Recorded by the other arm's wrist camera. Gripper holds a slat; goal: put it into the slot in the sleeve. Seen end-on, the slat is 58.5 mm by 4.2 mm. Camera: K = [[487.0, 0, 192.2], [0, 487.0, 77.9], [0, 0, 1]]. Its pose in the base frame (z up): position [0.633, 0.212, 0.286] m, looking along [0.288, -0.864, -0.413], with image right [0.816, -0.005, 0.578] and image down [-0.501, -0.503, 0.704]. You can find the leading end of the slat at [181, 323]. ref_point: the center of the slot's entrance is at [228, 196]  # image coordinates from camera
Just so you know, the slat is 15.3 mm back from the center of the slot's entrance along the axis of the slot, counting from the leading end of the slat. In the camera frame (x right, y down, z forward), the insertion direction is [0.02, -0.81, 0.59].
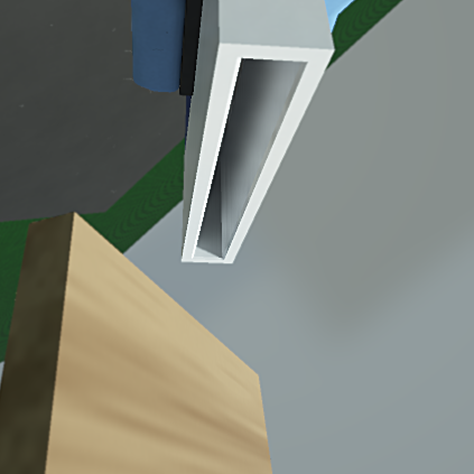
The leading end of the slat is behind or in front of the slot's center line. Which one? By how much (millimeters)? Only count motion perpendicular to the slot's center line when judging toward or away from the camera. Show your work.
Leading end at [181, 323], slot at [228, 196]
Gap along the axis ≈ 15.3 mm
Pushed straight in, it lands at [185, 202]
Its miss has a component of 6.2 px away from the viewer
Scale that way ≈ 2.8 px/mm
Offset = 6.2 / 2.8 = 2.2 mm
So: 2.2 mm behind

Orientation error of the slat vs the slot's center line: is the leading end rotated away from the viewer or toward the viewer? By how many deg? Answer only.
8 degrees away

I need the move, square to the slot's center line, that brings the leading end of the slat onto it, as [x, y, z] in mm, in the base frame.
[4.9, 2.3, 3.3]

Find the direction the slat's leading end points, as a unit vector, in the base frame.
[0.50, -0.24, -0.83]

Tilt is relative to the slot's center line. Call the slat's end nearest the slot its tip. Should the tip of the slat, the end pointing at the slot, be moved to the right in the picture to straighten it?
Yes

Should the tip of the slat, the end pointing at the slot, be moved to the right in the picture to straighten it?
Yes

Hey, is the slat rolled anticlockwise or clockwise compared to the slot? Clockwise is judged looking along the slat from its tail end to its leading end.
Anticlockwise

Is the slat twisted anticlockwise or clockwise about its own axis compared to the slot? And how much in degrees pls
24 degrees anticlockwise

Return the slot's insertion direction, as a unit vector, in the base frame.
[0.59, -0.10, -0.80]

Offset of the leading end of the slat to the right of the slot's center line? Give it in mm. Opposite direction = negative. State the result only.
-6.0

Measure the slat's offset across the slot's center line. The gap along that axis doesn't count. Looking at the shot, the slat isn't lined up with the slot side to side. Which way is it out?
Left

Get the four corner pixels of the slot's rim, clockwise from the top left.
[241, 60], [302, 64], [222, 259], [193, 258]

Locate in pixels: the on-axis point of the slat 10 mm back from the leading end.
[186, 421]

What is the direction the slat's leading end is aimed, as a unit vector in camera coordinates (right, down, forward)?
[-0.07, -0.71, 0.70]

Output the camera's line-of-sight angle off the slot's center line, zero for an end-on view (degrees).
68

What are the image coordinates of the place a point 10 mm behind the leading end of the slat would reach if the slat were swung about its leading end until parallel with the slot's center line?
[179, 423]

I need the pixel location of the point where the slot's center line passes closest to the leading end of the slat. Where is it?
[231, 320]
